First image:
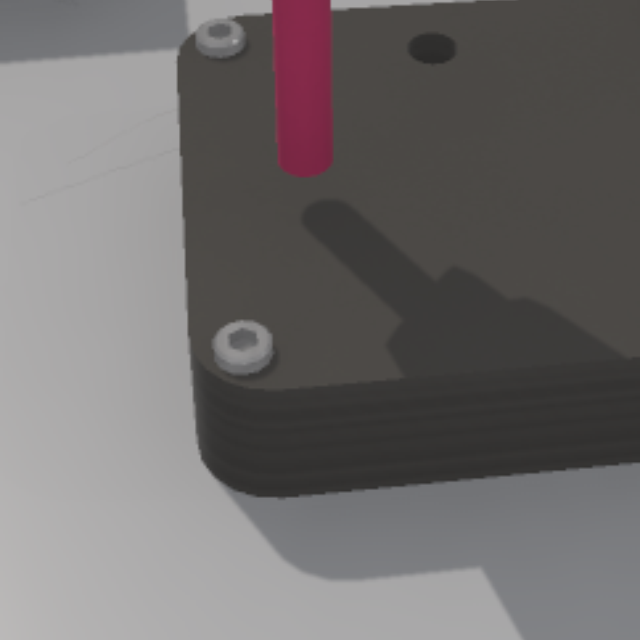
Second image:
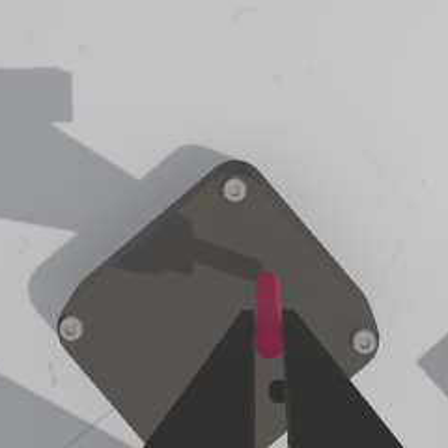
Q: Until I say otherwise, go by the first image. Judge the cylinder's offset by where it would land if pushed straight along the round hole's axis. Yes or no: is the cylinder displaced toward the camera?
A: Yes

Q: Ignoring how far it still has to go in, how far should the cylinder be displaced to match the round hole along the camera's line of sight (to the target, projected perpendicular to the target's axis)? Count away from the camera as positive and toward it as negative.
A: +27.5 mm

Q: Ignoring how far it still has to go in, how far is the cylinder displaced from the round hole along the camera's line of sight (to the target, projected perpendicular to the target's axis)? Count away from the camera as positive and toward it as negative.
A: -27.5 mm

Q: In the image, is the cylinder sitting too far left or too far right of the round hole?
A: Left

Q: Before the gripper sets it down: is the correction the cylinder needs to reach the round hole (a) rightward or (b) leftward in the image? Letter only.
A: a

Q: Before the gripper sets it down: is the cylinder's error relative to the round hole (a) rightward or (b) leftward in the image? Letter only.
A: b
